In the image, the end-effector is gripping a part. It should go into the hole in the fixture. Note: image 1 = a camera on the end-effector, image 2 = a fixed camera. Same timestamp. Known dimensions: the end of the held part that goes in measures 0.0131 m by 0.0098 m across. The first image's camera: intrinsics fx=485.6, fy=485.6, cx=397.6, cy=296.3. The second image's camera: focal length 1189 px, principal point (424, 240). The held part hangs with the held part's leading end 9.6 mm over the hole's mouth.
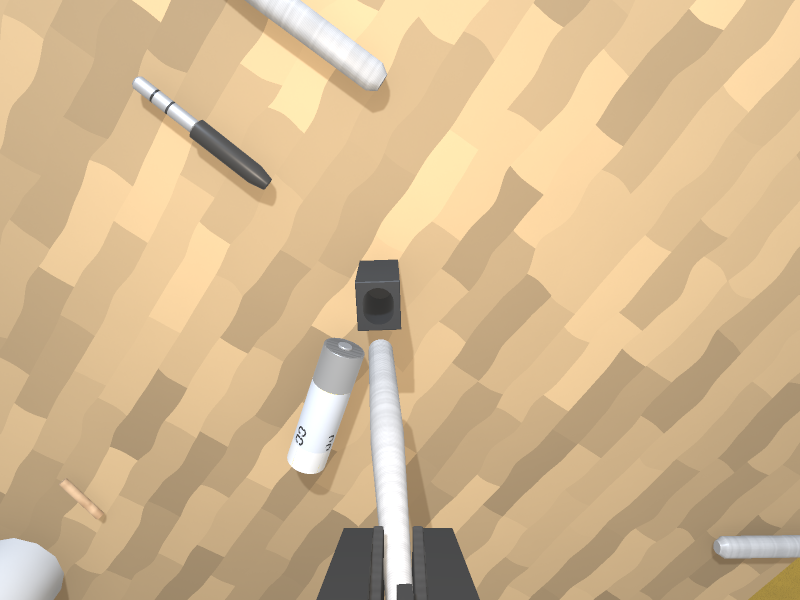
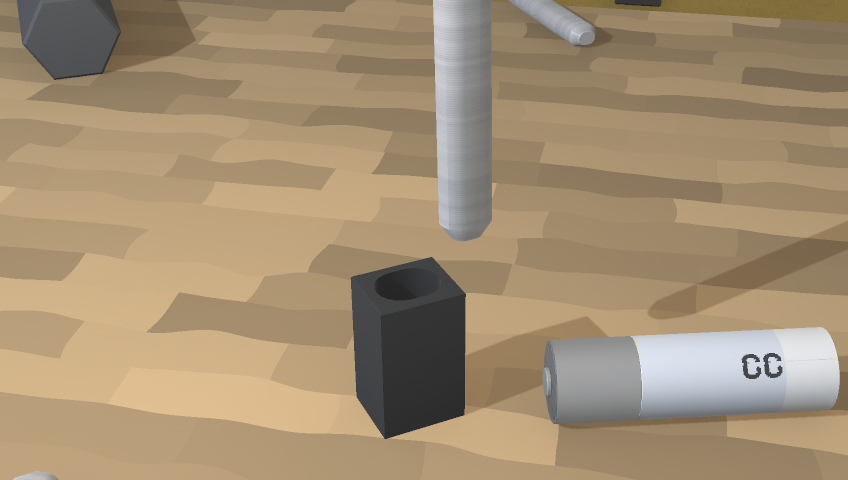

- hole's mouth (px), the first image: (378, 306)
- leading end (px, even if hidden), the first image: (380, 350)
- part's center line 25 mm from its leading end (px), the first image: (382, 378)
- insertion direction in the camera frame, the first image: [-0.02, -0.31, 0.95]
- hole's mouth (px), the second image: (407, 284)
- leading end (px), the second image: (465, 234)
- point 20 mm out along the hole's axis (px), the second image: (406, 211)
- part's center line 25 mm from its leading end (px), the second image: (464, 139)
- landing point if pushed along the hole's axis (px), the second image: (465, 268)
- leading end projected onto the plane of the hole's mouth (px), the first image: (380, 340)
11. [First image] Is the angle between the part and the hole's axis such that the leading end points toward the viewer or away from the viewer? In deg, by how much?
0 degrees
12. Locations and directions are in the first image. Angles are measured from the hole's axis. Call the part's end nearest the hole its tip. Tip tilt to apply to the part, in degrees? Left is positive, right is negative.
-3°
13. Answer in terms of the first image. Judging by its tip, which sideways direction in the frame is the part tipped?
Left
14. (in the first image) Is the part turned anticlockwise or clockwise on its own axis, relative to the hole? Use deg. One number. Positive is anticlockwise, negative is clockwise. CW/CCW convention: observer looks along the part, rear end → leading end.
-2
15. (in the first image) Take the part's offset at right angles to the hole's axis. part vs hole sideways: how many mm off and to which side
1.6 mm, right
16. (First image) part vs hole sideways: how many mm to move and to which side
1.6 mm, left
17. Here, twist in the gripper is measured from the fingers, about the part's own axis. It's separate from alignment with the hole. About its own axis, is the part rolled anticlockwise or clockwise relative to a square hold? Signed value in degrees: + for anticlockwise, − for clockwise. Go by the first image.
0
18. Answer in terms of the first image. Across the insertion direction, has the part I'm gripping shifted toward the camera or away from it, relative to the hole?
It has shifted away from the camera.
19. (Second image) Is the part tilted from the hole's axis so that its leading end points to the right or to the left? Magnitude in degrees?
1 degree right
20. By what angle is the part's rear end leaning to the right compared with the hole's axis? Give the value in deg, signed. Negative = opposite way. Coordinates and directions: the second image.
-1
